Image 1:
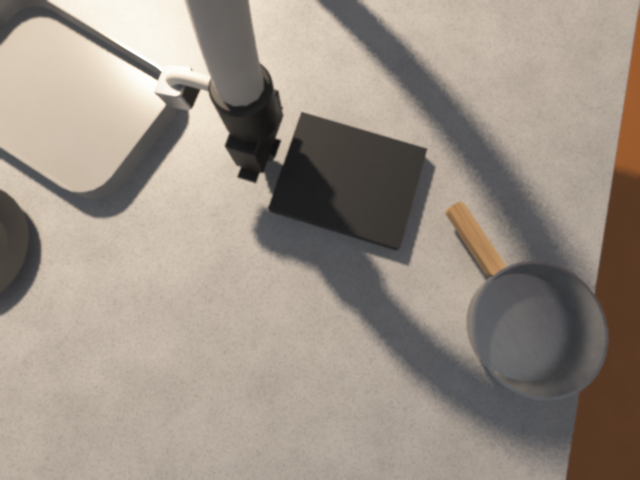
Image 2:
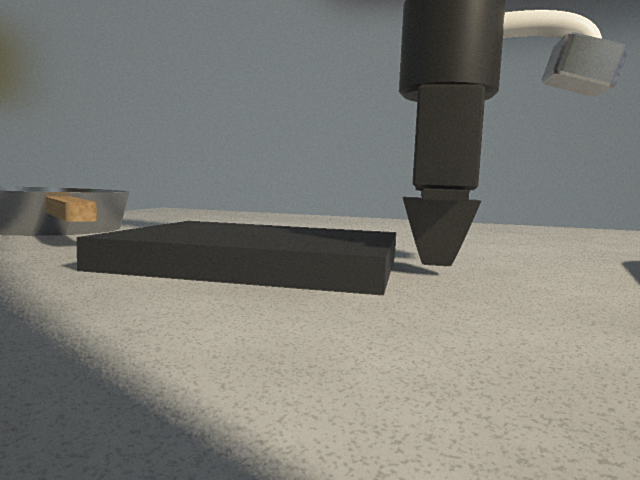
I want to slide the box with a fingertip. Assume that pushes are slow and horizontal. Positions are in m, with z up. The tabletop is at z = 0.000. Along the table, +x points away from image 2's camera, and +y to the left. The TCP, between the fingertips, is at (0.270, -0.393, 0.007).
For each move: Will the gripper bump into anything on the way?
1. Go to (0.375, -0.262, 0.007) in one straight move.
Yes.
